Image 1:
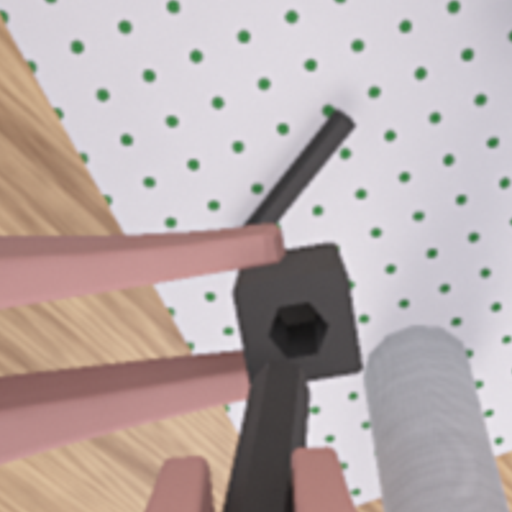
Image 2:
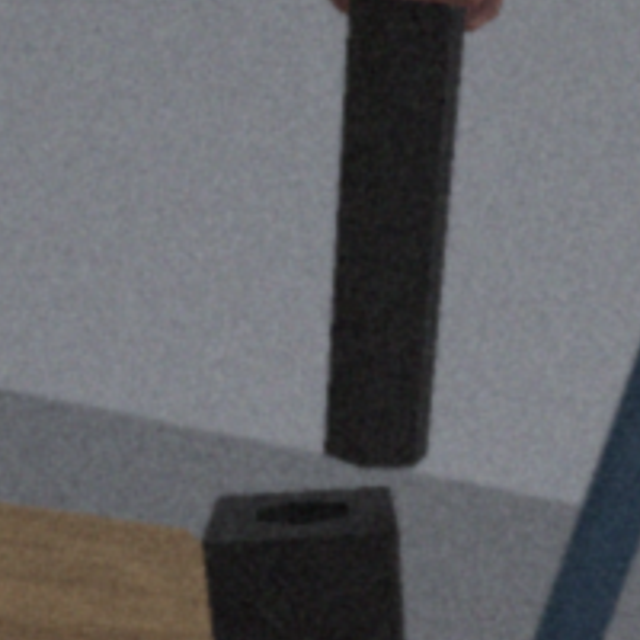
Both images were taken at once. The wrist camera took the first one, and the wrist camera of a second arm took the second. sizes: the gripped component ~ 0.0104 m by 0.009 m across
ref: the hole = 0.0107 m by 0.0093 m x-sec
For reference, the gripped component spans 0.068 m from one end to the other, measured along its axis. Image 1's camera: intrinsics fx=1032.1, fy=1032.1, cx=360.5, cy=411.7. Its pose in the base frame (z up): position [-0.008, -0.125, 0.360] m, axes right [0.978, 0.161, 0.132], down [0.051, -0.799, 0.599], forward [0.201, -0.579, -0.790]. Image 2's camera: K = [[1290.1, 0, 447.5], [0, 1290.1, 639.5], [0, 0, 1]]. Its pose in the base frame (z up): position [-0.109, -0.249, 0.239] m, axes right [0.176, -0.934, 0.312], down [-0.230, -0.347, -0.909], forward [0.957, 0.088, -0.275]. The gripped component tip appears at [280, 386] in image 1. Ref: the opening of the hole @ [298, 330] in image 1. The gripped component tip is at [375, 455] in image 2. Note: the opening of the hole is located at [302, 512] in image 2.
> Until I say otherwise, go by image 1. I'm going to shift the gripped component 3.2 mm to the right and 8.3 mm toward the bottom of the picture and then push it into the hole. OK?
Not yet. That move goes the wrong way. Swing the gripped component's rear end 3° to the right and 8° toward the top of the picture, pivoting on its tip. Turn it 19° anticlockwise, as seen from its rear end. Move the gripped component 3.2 mm to the right and 8.3 mm toward the top of the picture. Then push it straight in.

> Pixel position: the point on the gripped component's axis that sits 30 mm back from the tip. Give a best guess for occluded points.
[268, 470]

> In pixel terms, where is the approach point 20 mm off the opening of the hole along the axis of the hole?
[300, 357]

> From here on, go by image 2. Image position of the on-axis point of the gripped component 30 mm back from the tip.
[399, 123]

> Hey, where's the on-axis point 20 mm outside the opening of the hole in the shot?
[285, 309]

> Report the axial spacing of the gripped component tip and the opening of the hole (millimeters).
6.2 mm

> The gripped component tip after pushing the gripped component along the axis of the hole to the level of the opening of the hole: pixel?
[379, 517]

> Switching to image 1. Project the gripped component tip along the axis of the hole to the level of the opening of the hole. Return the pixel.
[281, 377]

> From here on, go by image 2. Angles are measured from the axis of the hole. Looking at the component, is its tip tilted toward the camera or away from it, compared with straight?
away
